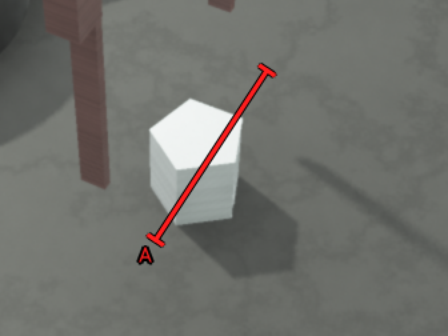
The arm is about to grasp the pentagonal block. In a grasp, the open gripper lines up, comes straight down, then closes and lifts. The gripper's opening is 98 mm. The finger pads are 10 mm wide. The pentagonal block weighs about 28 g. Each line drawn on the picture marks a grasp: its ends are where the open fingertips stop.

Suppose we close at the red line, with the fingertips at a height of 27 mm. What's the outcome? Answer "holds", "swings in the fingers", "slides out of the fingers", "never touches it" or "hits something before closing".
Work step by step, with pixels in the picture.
Open fingertips: (155, 240) and (267, 70)
Way in: clear.
The fingers overlap it by 8 mm from their tips.
Width at the pads: 32 mm
Once gripped, the pads press on it about 20° from head-on.
Weight: about 28 g
Center of mass: (197, 164), 6 mm horizontally from the middle of where it's gripped
The pads can hold that.
Answer: holds
